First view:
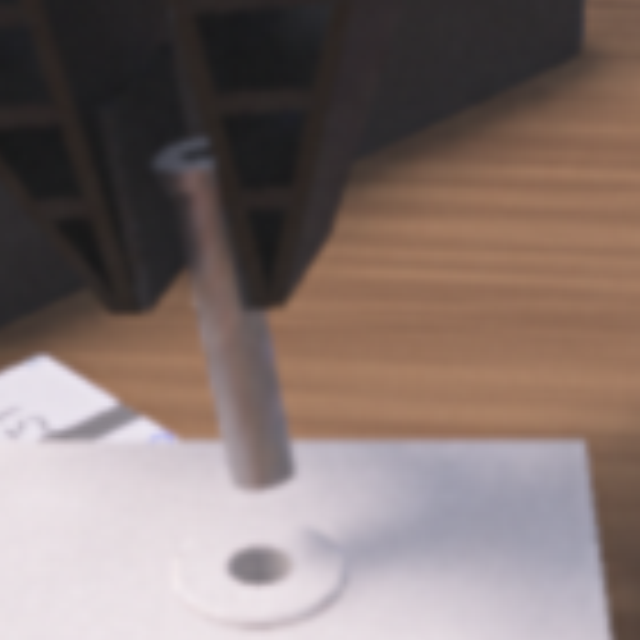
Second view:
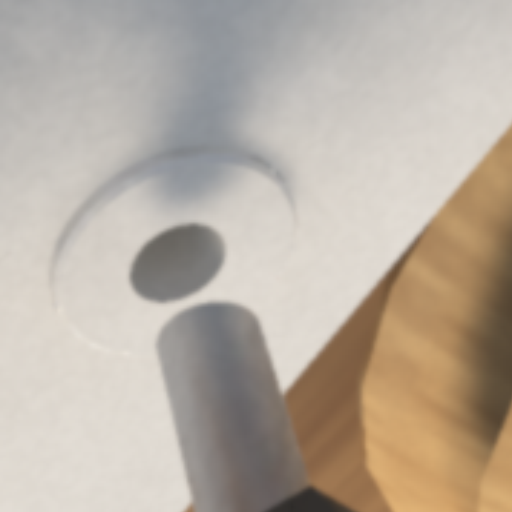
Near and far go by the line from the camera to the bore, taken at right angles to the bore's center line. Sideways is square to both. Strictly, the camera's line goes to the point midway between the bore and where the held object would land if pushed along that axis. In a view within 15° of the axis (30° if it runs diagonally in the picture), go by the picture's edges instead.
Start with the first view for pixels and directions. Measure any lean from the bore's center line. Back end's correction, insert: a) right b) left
a
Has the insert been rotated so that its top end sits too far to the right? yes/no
no
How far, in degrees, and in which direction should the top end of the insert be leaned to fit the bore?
8° to the right
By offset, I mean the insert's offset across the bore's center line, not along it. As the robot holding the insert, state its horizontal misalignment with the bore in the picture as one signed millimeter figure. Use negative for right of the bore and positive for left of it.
-0.7 mm
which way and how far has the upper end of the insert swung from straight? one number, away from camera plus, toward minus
+8°
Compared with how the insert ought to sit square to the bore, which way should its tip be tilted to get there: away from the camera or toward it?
Away from the camera
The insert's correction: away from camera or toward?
Toward the camera.
